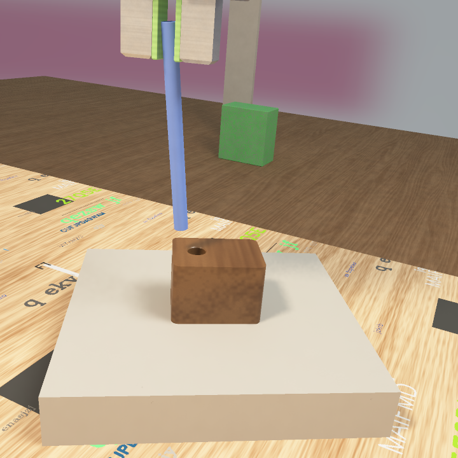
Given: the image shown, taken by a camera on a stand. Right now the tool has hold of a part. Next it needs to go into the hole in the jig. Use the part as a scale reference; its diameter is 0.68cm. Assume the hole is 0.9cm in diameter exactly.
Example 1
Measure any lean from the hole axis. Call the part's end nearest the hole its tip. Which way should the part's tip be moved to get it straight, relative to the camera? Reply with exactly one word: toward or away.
toward
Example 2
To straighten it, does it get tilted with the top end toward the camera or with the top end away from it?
Top away
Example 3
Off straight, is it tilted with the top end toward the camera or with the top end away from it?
Top toward
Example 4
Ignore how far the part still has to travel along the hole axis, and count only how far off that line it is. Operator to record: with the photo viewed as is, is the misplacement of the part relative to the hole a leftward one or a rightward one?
Leftward
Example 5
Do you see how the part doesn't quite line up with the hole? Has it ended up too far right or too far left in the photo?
It's ended up too far left.
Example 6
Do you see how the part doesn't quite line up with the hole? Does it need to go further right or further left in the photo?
It needs to go further right.
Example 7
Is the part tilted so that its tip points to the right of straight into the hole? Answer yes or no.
yes
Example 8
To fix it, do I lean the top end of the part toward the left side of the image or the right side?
Right side
